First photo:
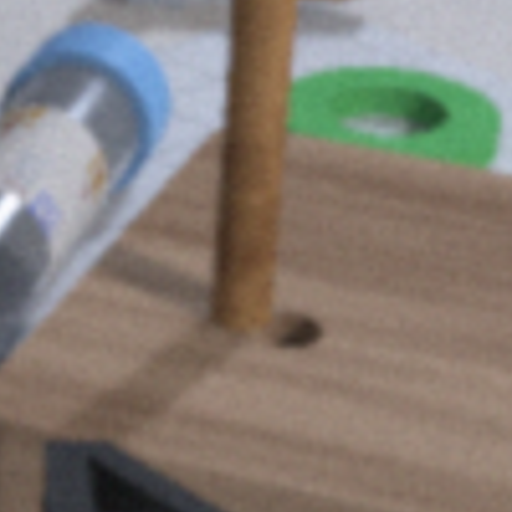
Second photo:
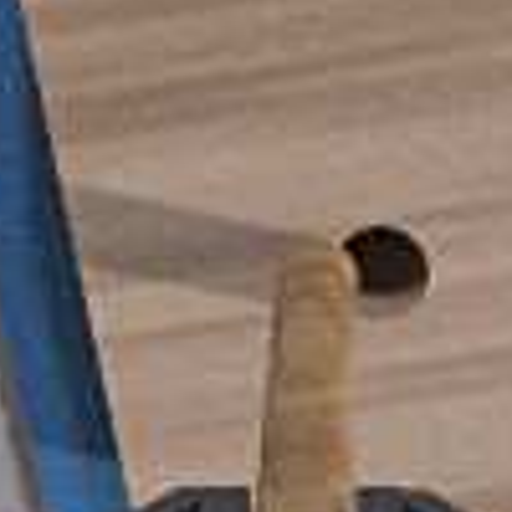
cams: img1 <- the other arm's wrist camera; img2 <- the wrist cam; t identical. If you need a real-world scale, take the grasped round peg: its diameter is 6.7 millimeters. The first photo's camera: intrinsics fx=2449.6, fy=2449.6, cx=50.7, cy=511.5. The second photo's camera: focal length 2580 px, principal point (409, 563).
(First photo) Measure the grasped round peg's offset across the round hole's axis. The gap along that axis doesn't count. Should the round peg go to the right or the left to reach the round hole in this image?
The right
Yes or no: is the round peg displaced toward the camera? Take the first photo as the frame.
No
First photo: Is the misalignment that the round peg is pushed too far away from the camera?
Yes
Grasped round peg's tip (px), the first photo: (240, 316)
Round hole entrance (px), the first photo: (285, 329)
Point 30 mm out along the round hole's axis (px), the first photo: (308, 69)
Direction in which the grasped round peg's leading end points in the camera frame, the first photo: [-0.02, 0.84, 0.54]
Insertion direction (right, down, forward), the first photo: [-0.02, 0.84, 0.54]
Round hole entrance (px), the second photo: (380, 273)
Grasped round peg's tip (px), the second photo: (316, 278)
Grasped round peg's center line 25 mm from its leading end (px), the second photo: (311, 380)
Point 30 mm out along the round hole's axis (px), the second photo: (383, 398)
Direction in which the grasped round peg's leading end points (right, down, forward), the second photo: [-0.02, -0.41, 0.91]
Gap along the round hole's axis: 0.0002 m
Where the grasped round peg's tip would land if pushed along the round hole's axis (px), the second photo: (316, 277)
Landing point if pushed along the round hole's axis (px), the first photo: (240, 318)
